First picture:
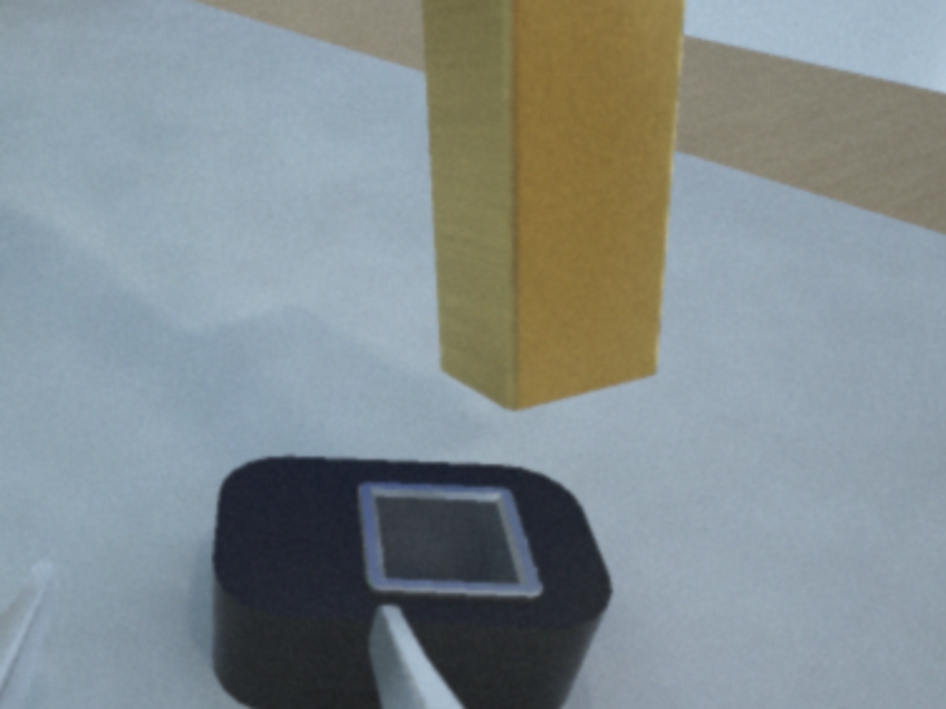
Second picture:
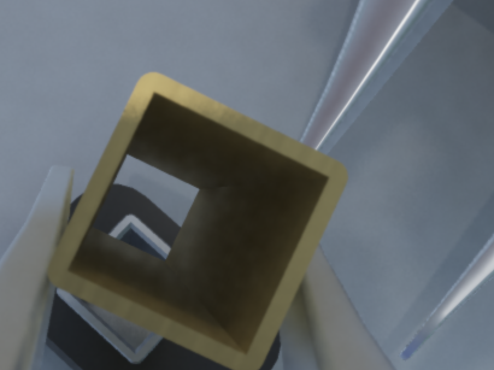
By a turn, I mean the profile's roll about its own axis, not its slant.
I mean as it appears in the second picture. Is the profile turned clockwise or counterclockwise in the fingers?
Clockwise
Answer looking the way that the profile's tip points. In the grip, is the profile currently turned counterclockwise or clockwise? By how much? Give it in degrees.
Clockwise, 18°
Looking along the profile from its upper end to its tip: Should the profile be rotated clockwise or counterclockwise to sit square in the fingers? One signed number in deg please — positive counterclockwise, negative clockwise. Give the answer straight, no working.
18
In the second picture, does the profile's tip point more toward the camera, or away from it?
Away
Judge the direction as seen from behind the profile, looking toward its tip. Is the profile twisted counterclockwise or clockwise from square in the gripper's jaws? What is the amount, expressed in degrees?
Clockwise, 18°
